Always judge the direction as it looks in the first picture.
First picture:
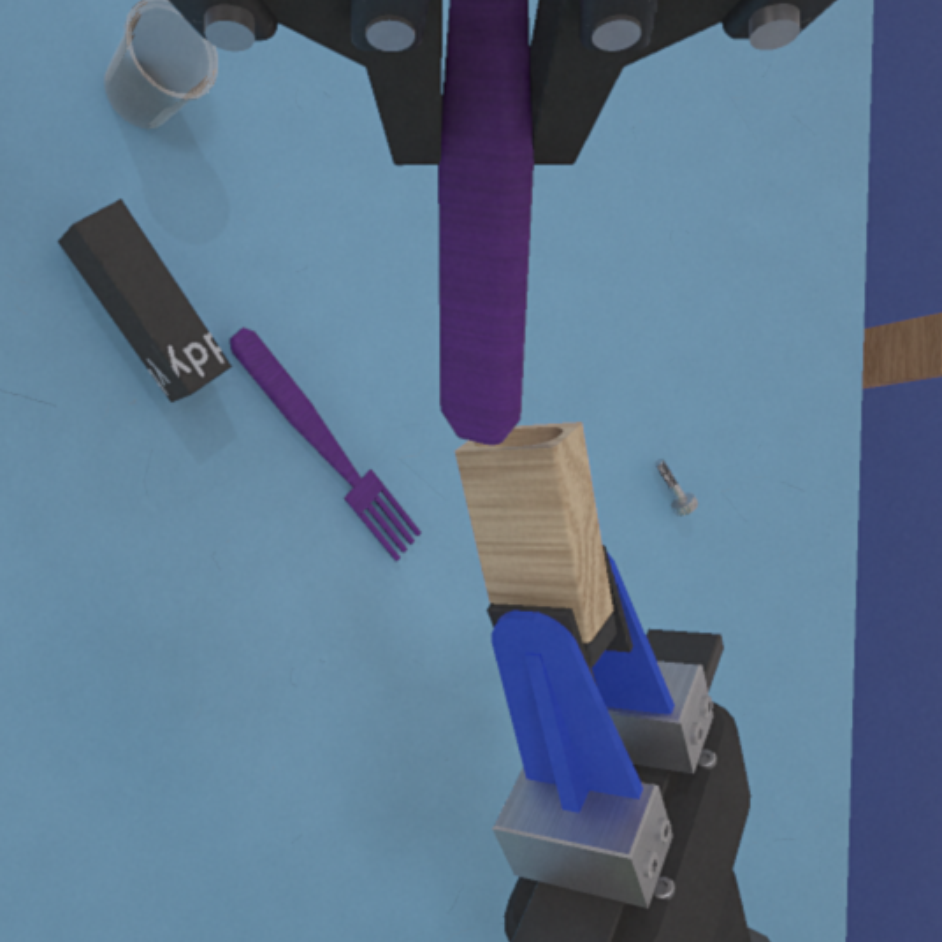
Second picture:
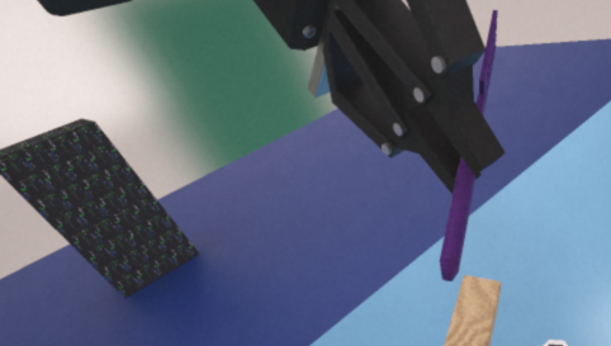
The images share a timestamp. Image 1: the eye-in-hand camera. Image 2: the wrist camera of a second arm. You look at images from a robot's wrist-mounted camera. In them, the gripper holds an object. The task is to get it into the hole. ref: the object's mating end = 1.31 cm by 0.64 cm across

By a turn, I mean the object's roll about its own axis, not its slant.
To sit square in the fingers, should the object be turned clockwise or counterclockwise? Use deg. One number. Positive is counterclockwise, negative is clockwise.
29
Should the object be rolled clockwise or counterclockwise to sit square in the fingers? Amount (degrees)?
29 degrees counterclockwise
